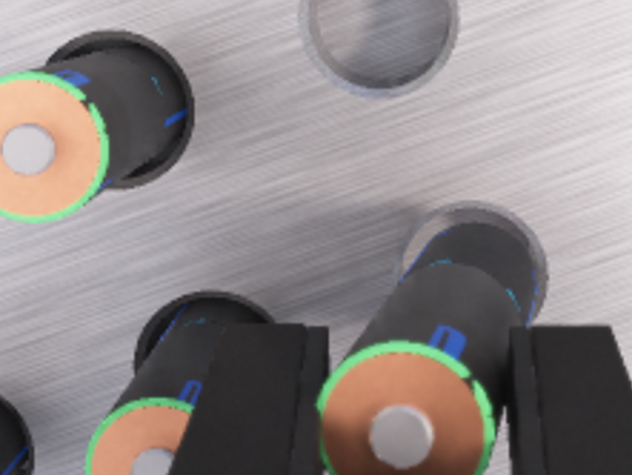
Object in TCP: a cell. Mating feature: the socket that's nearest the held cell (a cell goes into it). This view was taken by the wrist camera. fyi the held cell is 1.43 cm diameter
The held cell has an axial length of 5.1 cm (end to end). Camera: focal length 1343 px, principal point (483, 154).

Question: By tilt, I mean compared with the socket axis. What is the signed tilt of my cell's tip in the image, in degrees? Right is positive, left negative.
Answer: 8.7°

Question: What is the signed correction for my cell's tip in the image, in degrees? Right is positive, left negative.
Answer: -8.7°

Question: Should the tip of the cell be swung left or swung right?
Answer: It should be swung left.

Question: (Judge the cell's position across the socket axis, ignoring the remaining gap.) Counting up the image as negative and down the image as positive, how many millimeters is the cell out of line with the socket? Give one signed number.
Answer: -2 mm

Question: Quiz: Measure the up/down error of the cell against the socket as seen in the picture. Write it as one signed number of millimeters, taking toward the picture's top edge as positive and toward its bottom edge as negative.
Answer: +2 mm

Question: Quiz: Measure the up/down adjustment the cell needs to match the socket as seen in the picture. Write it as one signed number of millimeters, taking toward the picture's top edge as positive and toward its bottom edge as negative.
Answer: -2 mm
